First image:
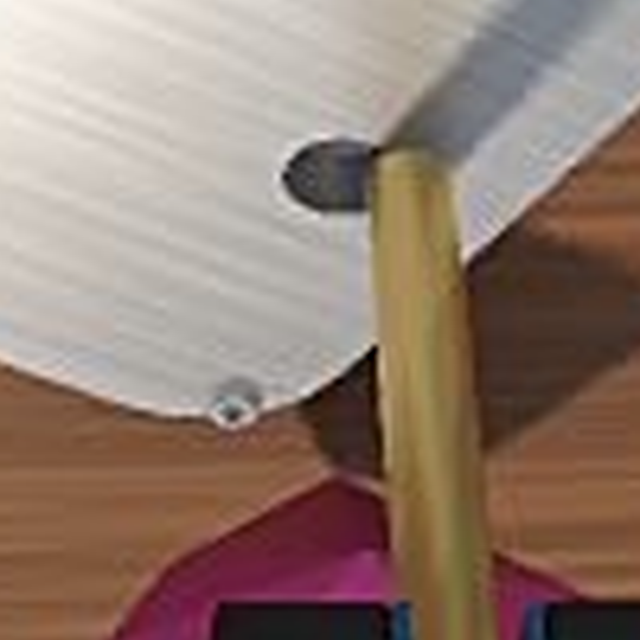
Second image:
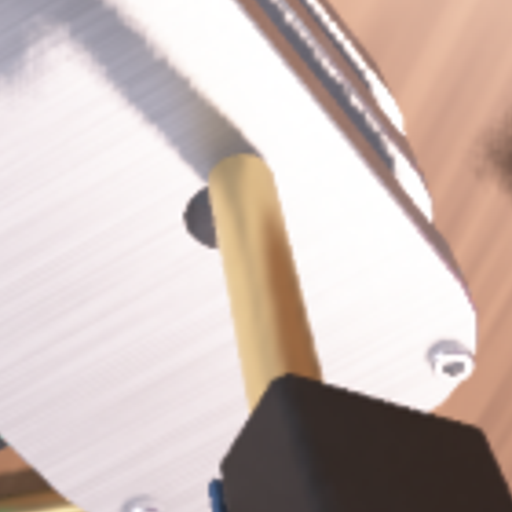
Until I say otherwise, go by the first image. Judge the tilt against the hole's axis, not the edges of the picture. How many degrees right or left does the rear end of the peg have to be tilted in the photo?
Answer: 2° left.
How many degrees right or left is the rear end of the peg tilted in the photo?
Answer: 2° right.
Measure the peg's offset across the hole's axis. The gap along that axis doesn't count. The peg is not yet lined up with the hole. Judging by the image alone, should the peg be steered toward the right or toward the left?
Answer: Toward the left
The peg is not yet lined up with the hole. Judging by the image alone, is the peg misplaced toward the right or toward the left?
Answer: Toward the right
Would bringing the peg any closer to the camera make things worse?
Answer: Yes
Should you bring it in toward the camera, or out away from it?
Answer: Out away from it
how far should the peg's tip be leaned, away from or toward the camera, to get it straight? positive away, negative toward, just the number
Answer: -3°
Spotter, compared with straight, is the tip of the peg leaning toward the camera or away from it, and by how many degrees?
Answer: Away from the camera, 3°
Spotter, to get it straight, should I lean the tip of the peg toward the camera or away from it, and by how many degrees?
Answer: Toward the camera, 3°
